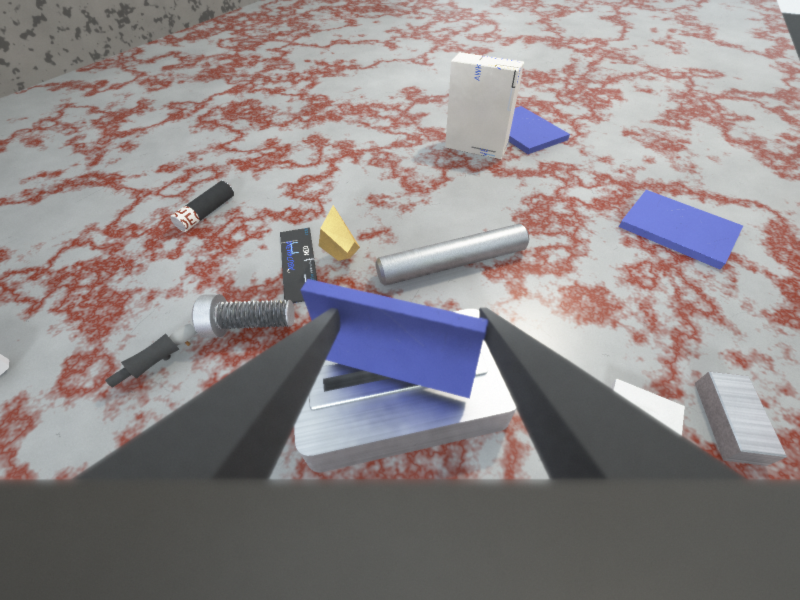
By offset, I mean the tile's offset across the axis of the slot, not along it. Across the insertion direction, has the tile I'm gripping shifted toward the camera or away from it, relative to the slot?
It has shifted toward the camera.
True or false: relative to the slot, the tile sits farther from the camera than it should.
False
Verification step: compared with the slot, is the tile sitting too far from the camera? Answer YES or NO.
NO
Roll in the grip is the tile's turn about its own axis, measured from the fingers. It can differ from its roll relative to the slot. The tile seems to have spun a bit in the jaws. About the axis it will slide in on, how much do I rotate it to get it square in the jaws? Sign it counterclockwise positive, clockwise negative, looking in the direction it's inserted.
17°
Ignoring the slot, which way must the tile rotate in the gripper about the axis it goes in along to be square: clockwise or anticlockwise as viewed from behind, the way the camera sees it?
anticlockwise
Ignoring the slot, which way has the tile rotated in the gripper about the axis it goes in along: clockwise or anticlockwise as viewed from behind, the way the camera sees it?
clockwise
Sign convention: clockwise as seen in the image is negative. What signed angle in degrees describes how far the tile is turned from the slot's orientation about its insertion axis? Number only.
-30
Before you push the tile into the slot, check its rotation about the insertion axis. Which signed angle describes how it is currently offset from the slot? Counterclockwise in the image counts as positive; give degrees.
-30°
